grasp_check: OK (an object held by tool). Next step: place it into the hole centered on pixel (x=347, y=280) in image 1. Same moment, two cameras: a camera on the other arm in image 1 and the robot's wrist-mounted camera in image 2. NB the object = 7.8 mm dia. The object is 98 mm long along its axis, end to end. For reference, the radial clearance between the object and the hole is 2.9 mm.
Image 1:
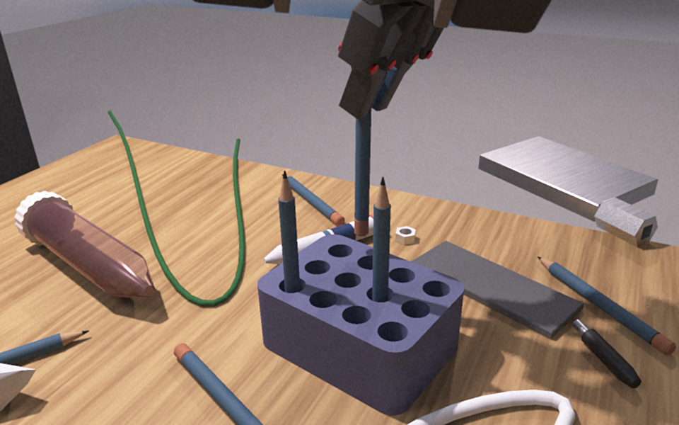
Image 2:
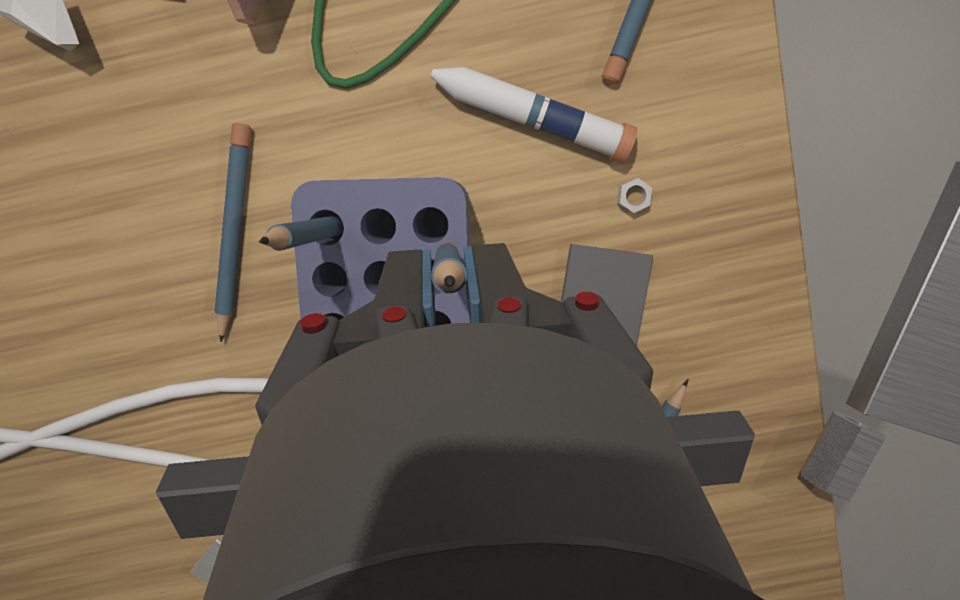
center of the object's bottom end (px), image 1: (361, 234)
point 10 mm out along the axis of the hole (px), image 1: (347, 263)
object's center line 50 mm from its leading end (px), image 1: (363, 145)
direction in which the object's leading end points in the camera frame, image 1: [0.00, 0.92, 0.40]
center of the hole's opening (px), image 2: (381, 278)
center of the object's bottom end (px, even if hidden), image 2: (447, 252)
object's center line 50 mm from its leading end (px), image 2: (448, 263)
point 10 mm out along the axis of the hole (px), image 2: (376, 282)
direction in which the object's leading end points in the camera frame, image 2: [-0.07, -0.13, 0.99]
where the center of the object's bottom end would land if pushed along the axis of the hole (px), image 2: (449, 249)
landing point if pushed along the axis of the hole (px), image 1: (361, 250)
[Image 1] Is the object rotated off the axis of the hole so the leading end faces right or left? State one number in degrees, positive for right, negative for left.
-1
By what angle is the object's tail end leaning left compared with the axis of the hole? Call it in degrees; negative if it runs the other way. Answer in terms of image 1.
-1
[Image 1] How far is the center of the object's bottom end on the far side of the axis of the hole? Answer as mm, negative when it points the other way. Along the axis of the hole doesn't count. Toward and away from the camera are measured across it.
+27.7
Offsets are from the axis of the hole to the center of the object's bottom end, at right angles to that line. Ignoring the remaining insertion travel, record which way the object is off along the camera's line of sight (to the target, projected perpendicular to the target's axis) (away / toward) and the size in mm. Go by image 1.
Away, 27.7 mm
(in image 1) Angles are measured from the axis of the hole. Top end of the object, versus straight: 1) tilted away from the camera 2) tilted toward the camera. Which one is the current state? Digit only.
1
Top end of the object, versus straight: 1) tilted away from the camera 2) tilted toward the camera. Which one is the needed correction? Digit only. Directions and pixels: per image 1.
2
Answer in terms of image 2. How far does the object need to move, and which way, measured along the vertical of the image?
11.1 mm toward the bottom
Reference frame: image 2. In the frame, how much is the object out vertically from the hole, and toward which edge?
11.1 mm, toward the top edge
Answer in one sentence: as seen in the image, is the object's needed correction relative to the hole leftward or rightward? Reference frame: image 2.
Its needed correction is leftward.
